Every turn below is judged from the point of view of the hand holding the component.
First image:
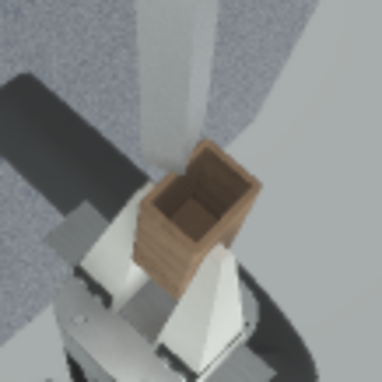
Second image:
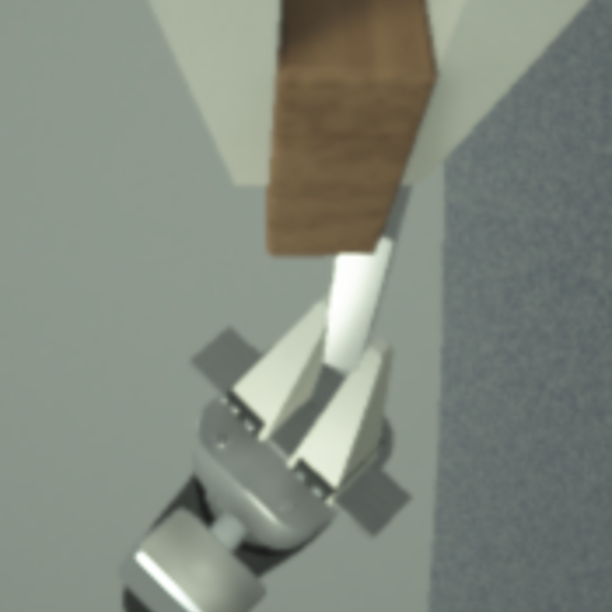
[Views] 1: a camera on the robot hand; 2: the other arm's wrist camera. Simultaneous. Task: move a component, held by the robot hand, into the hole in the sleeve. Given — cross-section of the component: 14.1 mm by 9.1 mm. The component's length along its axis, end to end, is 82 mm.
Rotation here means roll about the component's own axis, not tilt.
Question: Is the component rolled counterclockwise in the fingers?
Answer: No
